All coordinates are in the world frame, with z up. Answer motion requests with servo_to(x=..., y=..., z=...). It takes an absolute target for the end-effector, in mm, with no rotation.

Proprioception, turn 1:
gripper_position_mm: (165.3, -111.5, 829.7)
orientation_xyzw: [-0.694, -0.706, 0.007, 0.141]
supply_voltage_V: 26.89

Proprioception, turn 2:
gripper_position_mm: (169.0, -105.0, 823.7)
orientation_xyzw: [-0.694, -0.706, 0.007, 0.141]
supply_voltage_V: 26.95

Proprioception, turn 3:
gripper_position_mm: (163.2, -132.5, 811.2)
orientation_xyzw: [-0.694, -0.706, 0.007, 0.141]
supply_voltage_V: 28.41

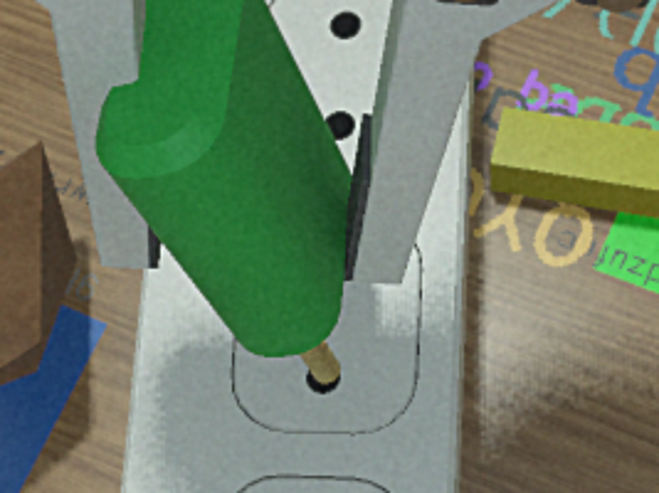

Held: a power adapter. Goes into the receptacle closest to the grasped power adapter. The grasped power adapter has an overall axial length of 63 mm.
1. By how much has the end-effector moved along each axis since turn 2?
(-5.8, -27.5, -12.5)

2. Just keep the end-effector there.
servo_to(x=163.2, y=-132.5, z=811.2)
